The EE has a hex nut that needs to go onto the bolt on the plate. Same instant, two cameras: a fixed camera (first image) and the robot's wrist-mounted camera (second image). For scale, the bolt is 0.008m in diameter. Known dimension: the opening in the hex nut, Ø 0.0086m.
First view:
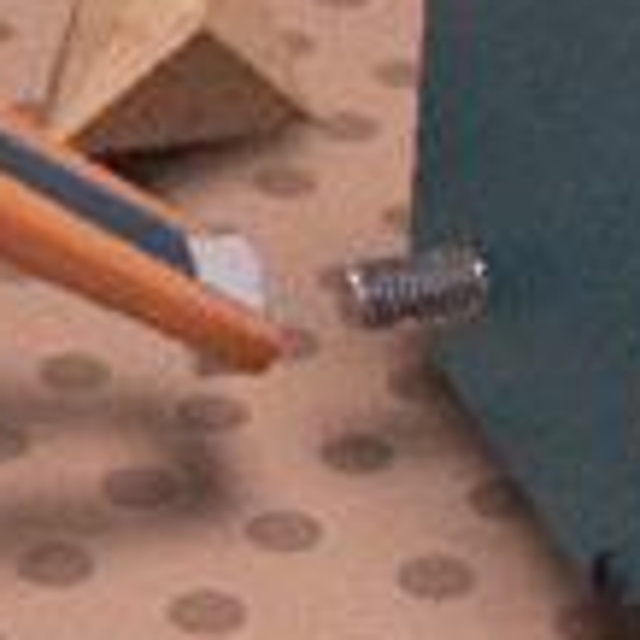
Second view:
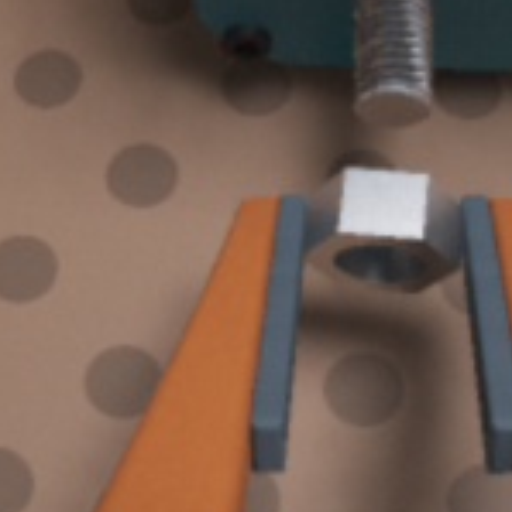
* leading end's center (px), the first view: x=254, y=304
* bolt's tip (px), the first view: x=346, y=297
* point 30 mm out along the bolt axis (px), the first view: x=73, y=330
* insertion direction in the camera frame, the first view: [0.95, -0.13, 0.30]
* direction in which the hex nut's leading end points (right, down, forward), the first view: [0.97, -0.08, 0.23]
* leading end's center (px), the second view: x=386, y=200
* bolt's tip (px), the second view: x=392, y=110
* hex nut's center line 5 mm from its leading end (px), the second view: x=381, y=247
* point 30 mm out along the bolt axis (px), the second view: x=391, y=397
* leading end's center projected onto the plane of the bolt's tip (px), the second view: x=386, y=109
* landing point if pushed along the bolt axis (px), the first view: x=344, y=293
